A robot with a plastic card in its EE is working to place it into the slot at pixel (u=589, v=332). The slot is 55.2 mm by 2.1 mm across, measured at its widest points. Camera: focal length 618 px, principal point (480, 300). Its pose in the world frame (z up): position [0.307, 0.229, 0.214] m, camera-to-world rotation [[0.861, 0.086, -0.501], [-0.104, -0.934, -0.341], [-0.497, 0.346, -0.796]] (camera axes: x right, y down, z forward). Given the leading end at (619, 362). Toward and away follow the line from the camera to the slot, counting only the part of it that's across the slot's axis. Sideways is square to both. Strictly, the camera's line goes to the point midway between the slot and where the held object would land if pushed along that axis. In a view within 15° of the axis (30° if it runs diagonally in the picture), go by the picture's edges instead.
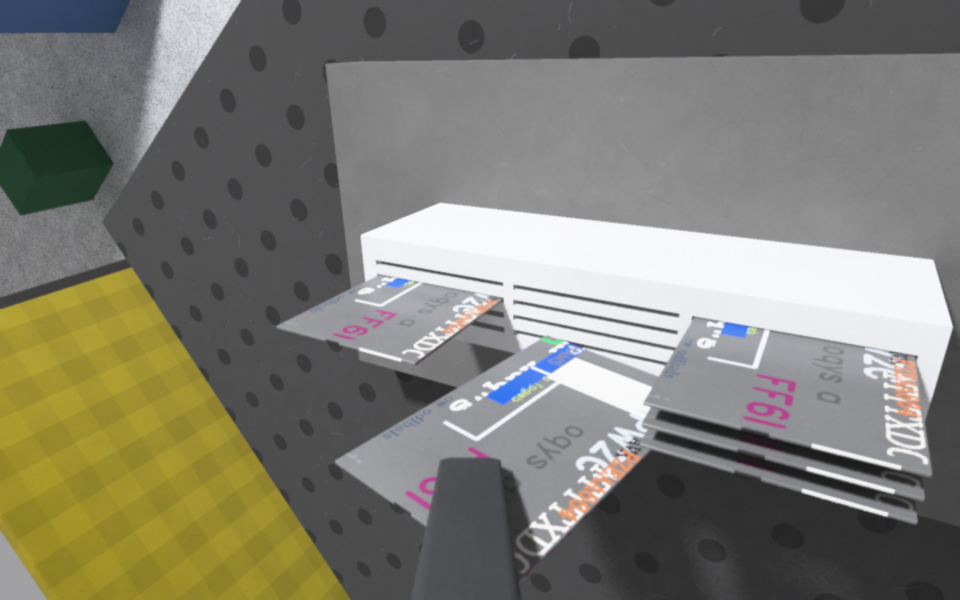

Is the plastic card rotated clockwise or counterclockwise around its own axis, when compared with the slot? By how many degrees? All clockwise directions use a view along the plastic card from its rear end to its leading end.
2 degrees clockwise

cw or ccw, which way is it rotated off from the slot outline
cw

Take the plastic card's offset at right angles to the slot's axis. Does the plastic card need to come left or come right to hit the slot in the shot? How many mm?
Left, 13 mm

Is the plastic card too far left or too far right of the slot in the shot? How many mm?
Right, 13 mm

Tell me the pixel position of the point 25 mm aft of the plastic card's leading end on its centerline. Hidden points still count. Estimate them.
(574, 396)

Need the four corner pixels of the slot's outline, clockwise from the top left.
(513, 314), (675, 347), (674, 353), (513, 320)

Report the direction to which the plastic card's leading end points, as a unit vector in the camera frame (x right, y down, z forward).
[0.66, -0.31, 0.69]

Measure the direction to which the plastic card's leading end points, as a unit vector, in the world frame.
[0.20, -0.02, -0.98]

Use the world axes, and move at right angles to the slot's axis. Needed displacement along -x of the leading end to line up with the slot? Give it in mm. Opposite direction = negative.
+13

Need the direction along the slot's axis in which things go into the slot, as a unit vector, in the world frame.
[0.00, 0.00, -1.00]

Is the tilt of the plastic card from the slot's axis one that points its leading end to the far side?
no

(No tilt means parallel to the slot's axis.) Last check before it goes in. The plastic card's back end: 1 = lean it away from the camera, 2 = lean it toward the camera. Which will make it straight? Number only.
2

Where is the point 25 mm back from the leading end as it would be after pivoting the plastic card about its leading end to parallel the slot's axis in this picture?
(590, 401)

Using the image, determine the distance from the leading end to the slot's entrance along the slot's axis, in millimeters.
8

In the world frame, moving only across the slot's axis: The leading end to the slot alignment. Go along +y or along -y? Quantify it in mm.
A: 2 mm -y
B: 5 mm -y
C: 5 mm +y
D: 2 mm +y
C

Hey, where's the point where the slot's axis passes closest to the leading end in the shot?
(579, 342)

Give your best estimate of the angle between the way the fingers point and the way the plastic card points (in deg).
41

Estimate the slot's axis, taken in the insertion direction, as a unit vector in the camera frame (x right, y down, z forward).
[0.50, -0.35, 0.80]

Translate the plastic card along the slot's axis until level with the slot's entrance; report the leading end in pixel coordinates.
(628, 351)
